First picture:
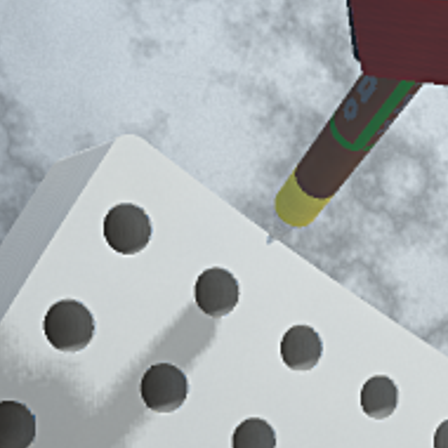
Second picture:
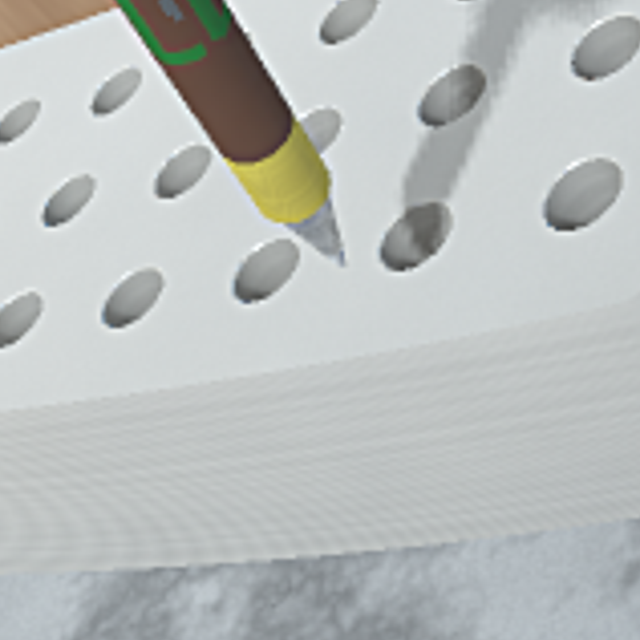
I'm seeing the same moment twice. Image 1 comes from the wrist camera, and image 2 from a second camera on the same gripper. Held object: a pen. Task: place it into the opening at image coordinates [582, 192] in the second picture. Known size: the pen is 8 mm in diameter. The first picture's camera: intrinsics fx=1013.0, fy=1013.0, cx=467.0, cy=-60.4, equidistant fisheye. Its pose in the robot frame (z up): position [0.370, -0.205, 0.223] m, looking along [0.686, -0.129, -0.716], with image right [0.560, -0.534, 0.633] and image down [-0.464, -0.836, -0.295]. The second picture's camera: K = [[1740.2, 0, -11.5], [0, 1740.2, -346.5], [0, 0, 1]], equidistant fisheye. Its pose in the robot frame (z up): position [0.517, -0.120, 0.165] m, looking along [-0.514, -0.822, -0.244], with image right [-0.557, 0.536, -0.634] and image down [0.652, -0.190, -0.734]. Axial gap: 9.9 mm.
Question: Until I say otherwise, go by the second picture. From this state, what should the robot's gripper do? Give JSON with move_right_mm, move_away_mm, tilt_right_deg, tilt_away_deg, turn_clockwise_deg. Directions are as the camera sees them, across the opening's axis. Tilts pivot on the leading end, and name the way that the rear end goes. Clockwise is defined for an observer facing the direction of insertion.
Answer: {"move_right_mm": 24.2, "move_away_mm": -5.7, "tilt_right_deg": -7, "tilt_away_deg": 20, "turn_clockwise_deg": 0}
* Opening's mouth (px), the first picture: (127, 229)
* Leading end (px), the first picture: (268, 242)
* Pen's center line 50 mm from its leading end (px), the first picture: (363, 116)
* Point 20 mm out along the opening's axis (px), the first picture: (168, 223)
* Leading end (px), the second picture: (342, 264)
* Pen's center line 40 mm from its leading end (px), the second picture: (212, 65)
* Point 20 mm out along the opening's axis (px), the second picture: (489, 77)
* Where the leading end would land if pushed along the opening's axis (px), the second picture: (391, 315)
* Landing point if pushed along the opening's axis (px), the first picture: (244, 244)
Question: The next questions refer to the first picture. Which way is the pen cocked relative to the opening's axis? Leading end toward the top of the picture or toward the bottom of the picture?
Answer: Down
